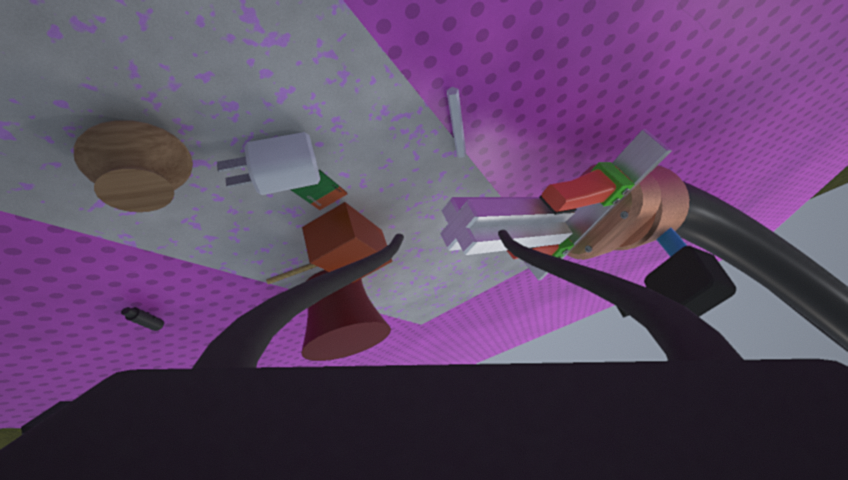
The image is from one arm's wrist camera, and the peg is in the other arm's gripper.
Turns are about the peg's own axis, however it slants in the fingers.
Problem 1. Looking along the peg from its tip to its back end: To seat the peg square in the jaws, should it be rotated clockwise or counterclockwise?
Counterclockwise
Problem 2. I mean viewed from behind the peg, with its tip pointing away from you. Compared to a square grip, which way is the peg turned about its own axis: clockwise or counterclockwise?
Counterclockwise
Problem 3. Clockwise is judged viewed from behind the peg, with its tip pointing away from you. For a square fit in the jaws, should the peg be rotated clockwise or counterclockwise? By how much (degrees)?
Clockwise, 6°
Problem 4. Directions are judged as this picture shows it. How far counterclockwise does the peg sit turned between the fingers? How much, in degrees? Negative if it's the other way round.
-6
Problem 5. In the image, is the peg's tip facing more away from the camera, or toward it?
Toward
